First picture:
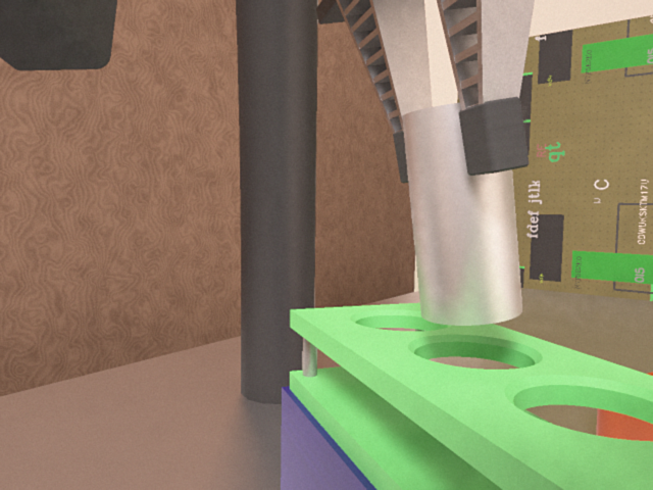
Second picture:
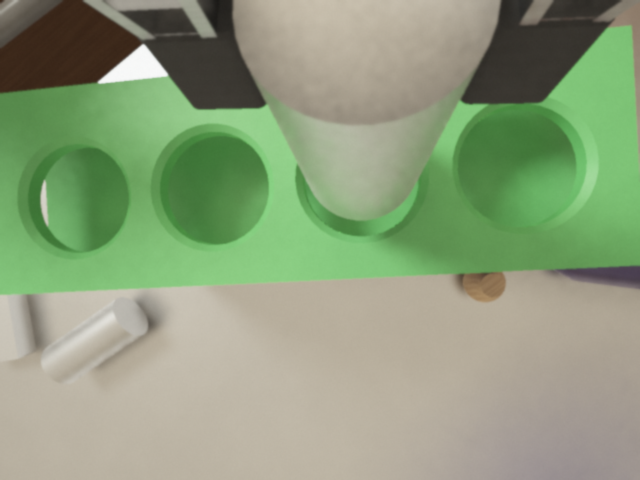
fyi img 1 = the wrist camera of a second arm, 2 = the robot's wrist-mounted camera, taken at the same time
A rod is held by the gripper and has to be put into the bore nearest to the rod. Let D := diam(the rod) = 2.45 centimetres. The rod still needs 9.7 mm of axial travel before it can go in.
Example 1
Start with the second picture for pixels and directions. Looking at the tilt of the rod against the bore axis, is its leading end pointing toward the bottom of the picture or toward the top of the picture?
down

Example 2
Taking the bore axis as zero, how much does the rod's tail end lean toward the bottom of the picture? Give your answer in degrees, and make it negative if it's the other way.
-8

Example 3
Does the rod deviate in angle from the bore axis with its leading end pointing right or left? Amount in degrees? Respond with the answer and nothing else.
0°

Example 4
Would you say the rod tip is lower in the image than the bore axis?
no

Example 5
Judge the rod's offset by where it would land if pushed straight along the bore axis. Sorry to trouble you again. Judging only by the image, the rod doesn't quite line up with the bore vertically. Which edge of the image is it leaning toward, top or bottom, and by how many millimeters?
Top, 1.0 mm

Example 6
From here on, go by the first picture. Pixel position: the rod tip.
[470, 311]

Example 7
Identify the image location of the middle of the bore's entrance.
[473, 349]

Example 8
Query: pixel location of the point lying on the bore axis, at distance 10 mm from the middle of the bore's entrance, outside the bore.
[474, 310]

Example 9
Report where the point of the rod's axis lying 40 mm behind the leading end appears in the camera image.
[457, 150]

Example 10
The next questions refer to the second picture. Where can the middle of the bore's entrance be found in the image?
[361, 176]

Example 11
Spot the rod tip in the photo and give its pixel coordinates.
[361, 165]

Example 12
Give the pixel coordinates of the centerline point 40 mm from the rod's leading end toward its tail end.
[361, 59]

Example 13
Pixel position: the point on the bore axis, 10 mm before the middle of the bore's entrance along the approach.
[360, 169]

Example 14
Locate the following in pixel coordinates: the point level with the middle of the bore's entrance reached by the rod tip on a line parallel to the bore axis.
[361, 172]

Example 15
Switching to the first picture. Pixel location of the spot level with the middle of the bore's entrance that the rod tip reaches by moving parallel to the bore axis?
[469, 350]

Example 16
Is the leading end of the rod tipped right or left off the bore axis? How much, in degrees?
right, 6°

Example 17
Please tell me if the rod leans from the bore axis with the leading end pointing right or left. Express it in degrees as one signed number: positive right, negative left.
6
